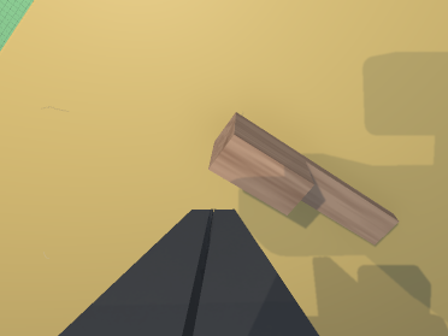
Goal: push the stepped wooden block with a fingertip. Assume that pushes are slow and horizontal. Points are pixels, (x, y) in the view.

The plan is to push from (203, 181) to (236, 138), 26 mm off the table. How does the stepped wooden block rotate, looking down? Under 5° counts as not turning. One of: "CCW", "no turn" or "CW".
CW
